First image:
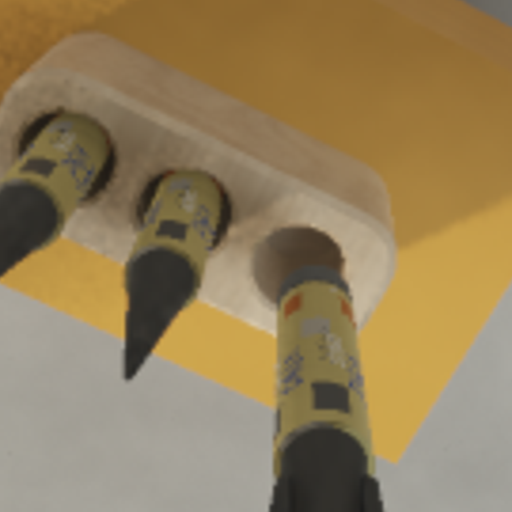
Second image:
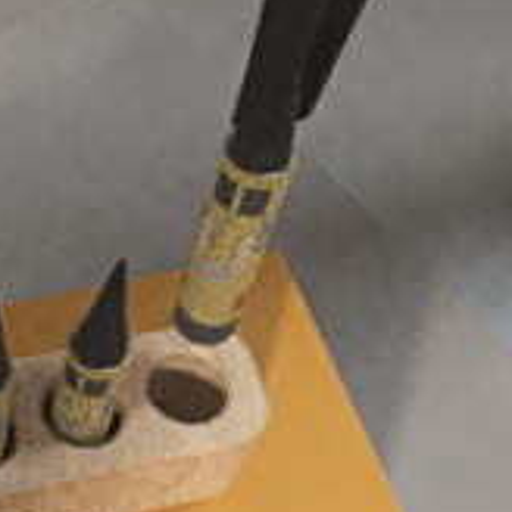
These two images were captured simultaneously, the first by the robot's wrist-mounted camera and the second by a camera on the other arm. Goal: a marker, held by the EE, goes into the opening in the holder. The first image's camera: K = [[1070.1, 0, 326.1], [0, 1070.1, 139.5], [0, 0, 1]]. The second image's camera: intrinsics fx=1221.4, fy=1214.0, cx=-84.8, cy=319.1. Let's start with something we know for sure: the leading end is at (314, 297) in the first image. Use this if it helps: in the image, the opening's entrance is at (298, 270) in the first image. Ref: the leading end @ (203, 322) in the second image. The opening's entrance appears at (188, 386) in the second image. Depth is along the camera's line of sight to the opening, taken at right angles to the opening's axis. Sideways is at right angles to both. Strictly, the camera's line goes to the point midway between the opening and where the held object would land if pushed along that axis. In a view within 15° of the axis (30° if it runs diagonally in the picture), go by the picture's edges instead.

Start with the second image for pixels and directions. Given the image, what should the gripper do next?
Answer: Swing the marker's rear end 2 deg right and 3 deg closer to the camera, pivoting on its leading end. Move the marker 2.4 mm right and 5.2 mm closer to the camera. Then push it straight in.
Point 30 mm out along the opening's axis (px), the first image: (294, 337)
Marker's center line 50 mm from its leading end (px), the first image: (322, 427)
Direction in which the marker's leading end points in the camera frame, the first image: [-0.03, -0.25, 0.97]
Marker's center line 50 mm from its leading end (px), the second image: (248, 186)
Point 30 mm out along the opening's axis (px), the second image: (213, 326)
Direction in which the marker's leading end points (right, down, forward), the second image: [0.01, 0.56, 0.83]
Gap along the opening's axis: 21.8 mm
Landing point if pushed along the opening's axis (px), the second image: (185, 366)
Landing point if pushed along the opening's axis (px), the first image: (315, 252)
